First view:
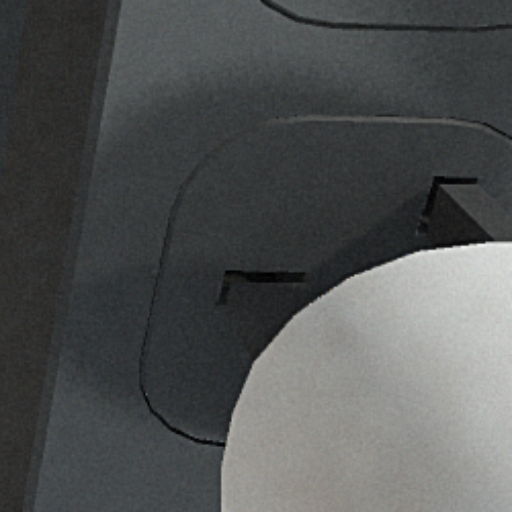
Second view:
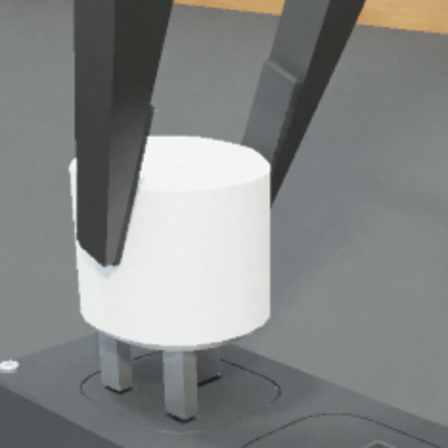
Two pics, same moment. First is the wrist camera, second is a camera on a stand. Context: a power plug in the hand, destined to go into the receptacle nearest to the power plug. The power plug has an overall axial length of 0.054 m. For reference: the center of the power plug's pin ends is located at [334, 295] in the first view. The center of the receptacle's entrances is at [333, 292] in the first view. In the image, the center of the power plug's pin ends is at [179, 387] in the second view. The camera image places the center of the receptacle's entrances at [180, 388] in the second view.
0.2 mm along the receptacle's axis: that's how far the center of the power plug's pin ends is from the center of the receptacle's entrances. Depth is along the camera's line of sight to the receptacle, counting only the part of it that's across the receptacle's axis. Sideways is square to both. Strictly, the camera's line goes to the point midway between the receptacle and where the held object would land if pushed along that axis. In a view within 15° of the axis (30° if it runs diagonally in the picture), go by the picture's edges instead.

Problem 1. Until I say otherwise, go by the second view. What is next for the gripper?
It's lined up and straight, so push it straight in.
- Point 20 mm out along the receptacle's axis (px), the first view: [446, 443]
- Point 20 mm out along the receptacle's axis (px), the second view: [177, 307]
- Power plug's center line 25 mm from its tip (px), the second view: [175, 286]
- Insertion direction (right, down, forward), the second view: [-0.02, 0.89, 0.45]
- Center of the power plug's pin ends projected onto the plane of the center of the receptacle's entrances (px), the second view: [179, 388]
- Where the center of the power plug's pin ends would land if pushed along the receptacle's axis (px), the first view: [333, 294]
